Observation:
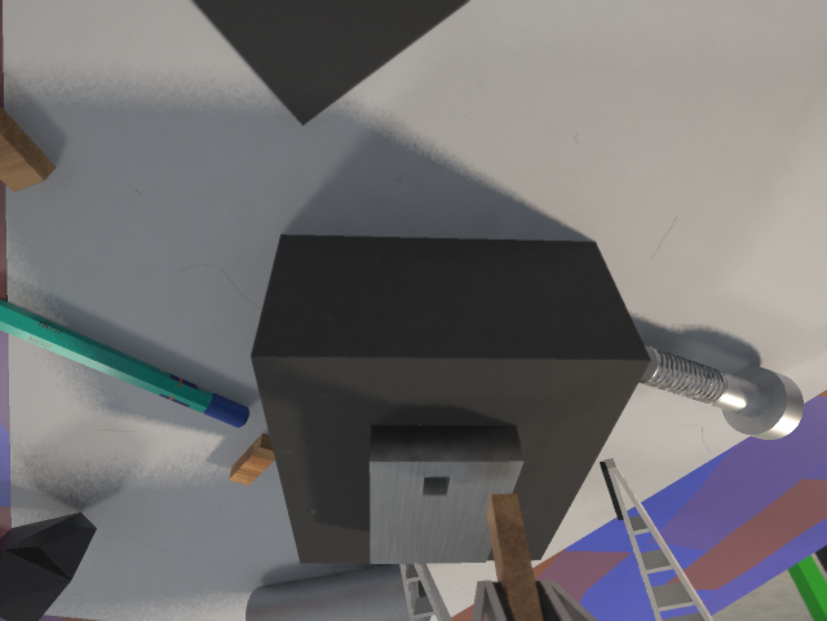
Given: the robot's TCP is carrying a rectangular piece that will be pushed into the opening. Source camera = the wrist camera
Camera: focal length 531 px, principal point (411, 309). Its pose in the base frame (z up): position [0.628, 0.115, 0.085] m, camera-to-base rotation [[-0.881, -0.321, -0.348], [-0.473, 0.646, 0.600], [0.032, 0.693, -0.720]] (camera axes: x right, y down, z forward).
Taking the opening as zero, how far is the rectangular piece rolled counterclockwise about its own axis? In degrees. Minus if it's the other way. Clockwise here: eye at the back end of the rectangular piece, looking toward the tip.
+1.9

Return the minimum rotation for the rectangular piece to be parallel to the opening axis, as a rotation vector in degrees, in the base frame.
[-1, 1, 0]

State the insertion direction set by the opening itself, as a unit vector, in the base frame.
[0.00, 0.00, -1.00]

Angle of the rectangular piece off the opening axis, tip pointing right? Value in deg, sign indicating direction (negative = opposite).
-1.1

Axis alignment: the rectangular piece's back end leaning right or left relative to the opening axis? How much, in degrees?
1.1° right

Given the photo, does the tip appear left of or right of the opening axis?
right

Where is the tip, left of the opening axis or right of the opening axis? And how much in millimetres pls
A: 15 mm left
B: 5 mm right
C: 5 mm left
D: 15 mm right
D

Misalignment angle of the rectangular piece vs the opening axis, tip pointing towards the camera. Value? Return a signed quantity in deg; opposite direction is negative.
-0.2

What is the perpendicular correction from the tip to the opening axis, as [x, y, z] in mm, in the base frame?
[12.8, 7.9, 0.0]

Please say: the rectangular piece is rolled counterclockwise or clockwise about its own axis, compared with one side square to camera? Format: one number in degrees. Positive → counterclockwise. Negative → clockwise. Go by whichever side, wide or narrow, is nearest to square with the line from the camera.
-12.4

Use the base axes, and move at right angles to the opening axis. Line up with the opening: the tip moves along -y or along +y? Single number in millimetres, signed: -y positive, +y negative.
-8
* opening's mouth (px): (435, 486)
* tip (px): (501, 502)
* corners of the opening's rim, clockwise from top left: (424, 477), (450, 477), (447, 495), (421, 495)
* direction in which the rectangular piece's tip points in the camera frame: [-0.05, -0.69, 0.72]
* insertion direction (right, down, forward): [-0.03, -0.69, 0.72]
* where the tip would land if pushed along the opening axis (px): (498, 483)
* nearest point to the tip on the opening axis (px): (437, 506)
